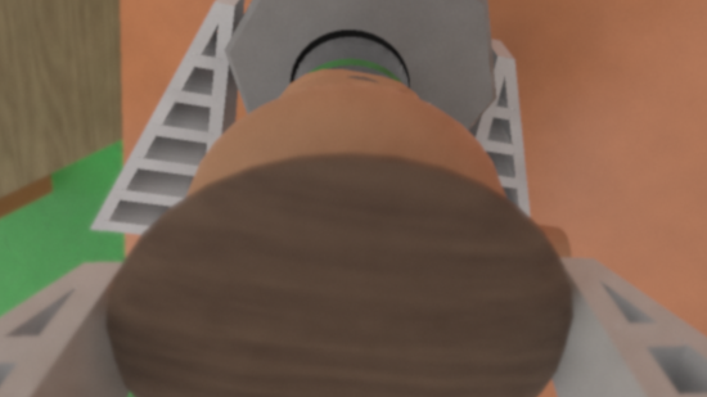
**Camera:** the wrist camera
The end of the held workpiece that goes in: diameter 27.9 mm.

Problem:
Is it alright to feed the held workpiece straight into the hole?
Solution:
Yes. It's lined up and straight, so guide it straight in.

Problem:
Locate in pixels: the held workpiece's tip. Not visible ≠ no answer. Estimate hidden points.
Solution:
(351, 89)

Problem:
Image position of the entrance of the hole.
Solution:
(350, 86)

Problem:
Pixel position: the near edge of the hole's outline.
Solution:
(351, 29)

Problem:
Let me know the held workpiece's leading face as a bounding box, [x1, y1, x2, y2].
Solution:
[297, 38, 404, 135]

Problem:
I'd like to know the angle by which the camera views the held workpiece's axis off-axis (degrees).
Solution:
25.5°

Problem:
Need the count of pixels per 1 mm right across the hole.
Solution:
4.1

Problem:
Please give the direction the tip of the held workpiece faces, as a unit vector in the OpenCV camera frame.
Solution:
[-0.07, -0.51, 0.86]

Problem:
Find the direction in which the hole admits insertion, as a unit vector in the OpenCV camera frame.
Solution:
[-0.07, -0.50, 0.86]

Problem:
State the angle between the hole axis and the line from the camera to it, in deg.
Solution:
25.2°

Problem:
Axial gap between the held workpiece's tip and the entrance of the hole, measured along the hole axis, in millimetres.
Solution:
1.0 mm

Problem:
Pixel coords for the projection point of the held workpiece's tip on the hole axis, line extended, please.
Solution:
(350, 88)

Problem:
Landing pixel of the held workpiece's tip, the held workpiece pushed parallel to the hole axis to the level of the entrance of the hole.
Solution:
(351, 87)

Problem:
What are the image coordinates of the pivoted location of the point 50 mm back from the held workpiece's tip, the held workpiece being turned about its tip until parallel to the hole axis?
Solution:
(350, 217)
